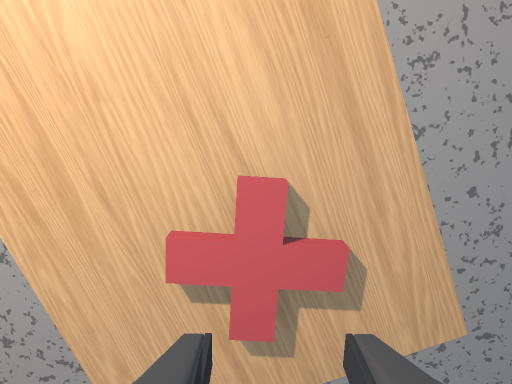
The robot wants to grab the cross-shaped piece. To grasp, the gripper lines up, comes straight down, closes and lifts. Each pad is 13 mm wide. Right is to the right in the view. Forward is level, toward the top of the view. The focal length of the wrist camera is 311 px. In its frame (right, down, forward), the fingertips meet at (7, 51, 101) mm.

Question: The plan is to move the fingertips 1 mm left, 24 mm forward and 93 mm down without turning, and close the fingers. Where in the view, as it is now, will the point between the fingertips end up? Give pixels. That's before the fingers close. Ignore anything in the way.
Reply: (264, 203)

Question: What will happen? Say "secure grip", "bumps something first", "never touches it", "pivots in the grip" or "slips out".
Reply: secure grip
